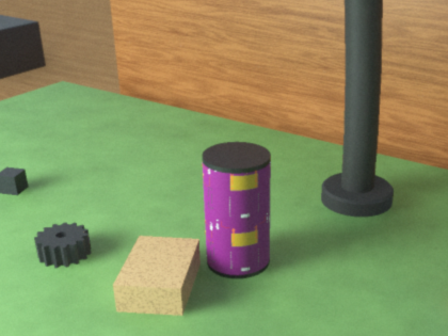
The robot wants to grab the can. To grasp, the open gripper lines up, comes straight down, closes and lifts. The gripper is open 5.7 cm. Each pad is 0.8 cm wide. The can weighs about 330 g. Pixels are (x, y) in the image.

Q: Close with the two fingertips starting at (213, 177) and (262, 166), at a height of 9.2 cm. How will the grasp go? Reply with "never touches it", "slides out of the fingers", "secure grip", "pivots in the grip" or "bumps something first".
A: bumps something first
